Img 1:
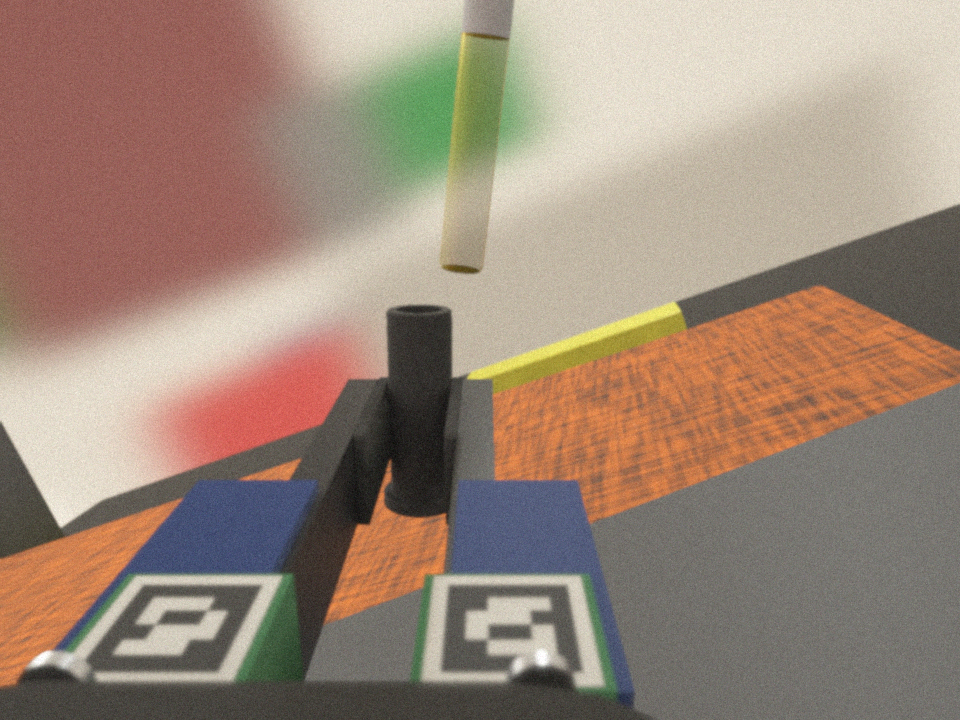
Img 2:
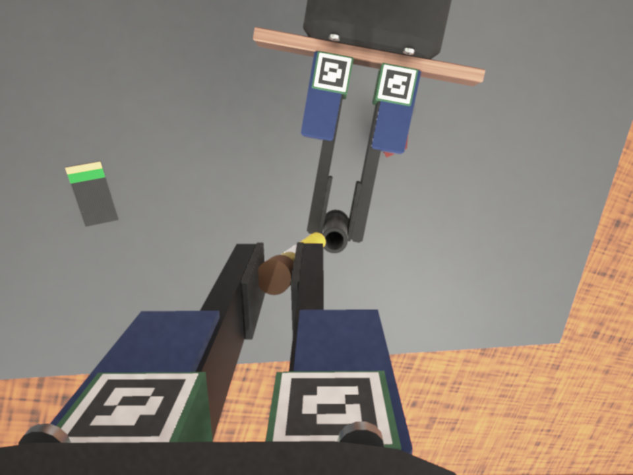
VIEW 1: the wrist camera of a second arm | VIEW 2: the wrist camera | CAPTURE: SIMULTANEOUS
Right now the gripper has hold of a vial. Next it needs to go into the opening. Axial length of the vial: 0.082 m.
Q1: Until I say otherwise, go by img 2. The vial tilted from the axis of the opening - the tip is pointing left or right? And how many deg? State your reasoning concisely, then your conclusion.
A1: Tip at [316, 241]
50 mm back along its center line: [295, 259]
If it were straight, that would be at [308, 276]
The difference has a component of 13.0 px left
At about 2.86 px/mm, that's 13.0 / 2.86 = 4.5 mm
Its rear end leans asin(4.5 / 50) = 5° that way, so its tip points right
Final answer: Right, 5°
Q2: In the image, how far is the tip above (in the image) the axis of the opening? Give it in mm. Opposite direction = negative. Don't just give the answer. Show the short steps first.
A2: Tip at [316, 241], opening at [334, 240]
Gap along the axis ≈ 7.8 mm
Pushed straight in, it lands at [317, 237]
Its miss has a component of 3.1 px up in the image
Scale that way ≈ 2.06 px/mm
Offset = 3.1 / 2.06 = 1.5 mm
Final answer: 1.5
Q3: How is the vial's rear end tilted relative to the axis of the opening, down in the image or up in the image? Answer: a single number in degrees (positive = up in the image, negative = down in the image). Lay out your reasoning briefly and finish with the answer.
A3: Tip at [316, 241]
50 mm back along its center line: [295, 259]
If it were straight, that would be at [308, 276]
The difference has a component of 16.4 px up in the image
At about 2.75 px/mm, that's 16.4 / 2.75 = 6.0 mm
Its rear end leans asin(6.0 / 50) = 7° that way, so its tip points down in the image
Final answer: 7
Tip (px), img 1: [460, 269]
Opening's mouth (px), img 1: [419, 309]
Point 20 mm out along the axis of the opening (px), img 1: [417, 203]
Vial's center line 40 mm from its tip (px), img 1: [485, 39]
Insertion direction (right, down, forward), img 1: [-0.01, 0.97, 0.24]
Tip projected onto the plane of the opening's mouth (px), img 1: [460, 309]
